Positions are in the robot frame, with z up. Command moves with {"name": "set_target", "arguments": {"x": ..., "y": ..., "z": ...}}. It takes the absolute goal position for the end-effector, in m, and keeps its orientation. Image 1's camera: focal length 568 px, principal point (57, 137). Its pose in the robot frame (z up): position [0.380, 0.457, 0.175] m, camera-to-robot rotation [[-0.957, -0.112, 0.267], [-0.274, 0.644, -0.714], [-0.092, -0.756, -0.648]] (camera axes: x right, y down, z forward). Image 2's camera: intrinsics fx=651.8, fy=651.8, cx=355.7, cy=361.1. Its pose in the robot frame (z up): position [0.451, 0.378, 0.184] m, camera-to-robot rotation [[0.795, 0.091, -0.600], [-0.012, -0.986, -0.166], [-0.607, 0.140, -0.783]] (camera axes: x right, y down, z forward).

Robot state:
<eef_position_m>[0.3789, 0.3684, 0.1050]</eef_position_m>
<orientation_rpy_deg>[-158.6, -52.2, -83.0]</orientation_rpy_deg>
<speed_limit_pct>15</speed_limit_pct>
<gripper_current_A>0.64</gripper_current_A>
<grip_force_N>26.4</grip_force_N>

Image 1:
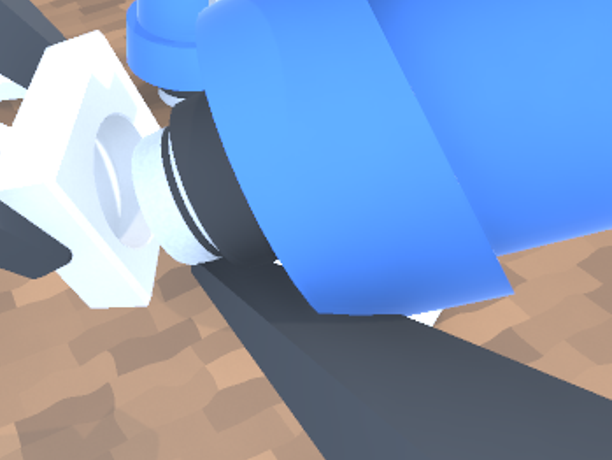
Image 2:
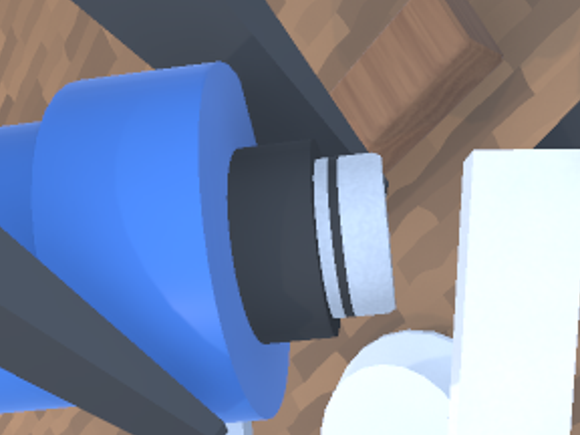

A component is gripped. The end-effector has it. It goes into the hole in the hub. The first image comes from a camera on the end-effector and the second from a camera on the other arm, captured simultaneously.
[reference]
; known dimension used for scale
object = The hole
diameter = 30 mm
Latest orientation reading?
[-158.6, -52.2, -83.0]
